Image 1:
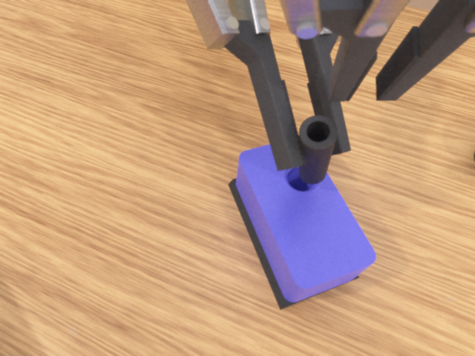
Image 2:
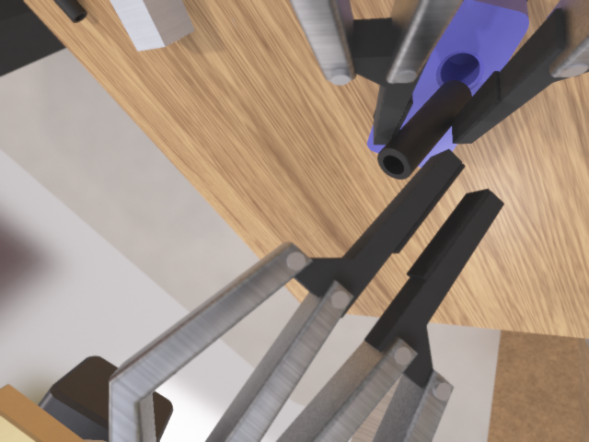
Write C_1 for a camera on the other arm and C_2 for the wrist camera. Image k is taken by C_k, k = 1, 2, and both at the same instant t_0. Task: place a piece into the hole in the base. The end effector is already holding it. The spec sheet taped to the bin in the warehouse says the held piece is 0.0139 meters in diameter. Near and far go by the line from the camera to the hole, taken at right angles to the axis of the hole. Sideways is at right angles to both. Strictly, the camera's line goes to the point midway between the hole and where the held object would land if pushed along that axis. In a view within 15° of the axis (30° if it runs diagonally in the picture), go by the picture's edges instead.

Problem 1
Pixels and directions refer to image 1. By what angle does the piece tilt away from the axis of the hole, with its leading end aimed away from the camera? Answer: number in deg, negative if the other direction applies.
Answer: 20
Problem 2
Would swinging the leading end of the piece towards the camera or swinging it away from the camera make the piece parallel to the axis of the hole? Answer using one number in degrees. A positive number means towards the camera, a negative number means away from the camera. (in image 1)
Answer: 20
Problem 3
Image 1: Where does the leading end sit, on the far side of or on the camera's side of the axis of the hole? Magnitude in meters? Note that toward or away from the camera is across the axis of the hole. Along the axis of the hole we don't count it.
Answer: Camera's side, 0.002 m
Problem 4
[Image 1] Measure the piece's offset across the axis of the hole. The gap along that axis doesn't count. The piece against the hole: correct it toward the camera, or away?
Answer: away
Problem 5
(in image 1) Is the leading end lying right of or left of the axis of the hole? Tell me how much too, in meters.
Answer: Right, 0.004 m
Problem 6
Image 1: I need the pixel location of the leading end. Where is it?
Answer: (312, 171)
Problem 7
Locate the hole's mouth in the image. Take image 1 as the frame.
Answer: (301, 177)
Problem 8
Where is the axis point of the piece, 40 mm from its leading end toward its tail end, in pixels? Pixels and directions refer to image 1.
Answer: (317, 139)
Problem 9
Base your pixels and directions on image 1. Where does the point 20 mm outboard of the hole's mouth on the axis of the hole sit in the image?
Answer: (311, 155)
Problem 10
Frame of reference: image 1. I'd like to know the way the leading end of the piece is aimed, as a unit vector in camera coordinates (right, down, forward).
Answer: [0.17, 0.29, 0.94]
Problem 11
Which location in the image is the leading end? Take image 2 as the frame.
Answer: (454, 96)
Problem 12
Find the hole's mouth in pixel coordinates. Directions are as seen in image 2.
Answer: (459, 73)
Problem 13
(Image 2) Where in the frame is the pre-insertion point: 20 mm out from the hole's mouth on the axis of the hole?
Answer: (455, 96)
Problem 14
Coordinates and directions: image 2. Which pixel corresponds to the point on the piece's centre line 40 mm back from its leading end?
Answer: (403, 153)
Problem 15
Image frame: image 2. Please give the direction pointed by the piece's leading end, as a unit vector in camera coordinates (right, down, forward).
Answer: [0.65, -0.66, 0.38]
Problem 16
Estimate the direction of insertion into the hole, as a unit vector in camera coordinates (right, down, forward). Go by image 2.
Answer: [0.37, -0.72, 0.59]
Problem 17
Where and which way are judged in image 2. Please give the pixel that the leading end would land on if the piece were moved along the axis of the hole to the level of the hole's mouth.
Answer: (456, 82)
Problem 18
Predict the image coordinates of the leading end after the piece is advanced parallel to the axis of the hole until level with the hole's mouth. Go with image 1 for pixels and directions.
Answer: (306, 183)
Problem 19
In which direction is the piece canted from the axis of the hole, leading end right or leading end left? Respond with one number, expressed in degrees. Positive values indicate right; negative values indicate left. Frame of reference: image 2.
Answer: 20
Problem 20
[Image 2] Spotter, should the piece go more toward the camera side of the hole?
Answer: Yes
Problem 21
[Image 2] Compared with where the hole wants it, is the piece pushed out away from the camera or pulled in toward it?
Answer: Pushed out
